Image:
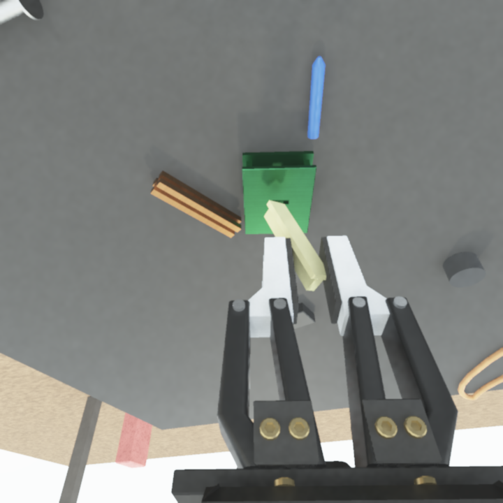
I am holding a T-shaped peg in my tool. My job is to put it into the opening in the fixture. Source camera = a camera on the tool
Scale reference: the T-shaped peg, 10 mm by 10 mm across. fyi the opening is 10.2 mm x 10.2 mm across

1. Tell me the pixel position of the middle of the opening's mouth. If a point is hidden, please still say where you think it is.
(279, 207)
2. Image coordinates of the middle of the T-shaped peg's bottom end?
(271, 209)
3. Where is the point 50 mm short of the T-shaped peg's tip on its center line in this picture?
(315, 281)
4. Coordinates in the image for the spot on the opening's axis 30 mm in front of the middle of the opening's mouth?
(282, 249)
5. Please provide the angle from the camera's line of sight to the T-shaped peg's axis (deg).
47°
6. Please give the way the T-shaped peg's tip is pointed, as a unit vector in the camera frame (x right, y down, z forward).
[-0.34, -0.70, 0.63]
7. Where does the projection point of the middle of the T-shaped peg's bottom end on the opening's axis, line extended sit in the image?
(279, 217)
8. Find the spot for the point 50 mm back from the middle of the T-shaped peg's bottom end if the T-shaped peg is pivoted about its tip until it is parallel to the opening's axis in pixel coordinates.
(276, 289)
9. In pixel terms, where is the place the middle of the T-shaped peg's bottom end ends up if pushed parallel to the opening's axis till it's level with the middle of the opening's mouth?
(271, 198)
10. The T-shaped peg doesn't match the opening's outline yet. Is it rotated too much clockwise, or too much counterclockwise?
It's rotated too much clockwise.
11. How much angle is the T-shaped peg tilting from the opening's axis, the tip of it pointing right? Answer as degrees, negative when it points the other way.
-20
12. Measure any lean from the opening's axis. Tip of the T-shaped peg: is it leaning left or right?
Left.
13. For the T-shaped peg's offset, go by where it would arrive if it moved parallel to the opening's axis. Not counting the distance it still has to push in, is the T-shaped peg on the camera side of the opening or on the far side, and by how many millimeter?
On the camera side, 7 mm.
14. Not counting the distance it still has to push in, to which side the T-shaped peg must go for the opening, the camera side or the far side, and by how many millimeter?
To the far side, 7 mm.
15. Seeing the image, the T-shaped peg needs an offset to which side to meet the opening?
The right
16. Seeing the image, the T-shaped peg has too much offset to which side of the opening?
The left
